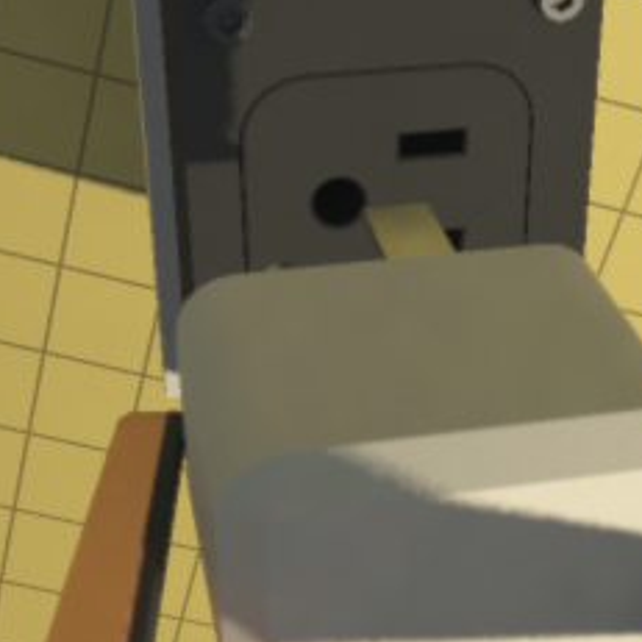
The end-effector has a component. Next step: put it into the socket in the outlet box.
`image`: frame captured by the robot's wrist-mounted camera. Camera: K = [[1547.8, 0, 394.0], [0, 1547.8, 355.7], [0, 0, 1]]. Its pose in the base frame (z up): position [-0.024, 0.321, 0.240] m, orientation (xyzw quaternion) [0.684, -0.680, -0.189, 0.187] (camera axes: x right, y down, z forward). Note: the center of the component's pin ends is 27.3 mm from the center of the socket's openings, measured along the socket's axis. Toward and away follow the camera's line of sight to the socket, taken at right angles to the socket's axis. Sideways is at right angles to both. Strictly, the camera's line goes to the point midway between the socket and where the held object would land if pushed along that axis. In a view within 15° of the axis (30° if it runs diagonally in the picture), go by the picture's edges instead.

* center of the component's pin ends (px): (343, 274)
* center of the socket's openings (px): (388, 199)
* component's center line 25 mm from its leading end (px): (399, 409)
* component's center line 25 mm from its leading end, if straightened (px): (399, 409)
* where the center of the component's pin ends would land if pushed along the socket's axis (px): (296, 164)
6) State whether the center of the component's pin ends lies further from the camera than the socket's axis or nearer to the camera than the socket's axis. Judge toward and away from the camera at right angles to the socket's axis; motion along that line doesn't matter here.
nearer
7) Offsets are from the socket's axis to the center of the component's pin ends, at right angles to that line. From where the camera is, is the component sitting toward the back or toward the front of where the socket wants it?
front
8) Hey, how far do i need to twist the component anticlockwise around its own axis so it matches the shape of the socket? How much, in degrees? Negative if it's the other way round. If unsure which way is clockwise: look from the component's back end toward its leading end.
0
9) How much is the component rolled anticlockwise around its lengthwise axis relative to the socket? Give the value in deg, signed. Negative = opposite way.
0
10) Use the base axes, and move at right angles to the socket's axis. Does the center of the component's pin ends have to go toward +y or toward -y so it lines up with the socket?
-y
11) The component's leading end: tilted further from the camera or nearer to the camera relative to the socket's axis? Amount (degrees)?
0°
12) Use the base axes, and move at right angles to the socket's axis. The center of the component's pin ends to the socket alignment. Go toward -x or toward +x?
-x
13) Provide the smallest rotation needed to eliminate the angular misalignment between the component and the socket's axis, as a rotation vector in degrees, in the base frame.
[0, 0, 0]
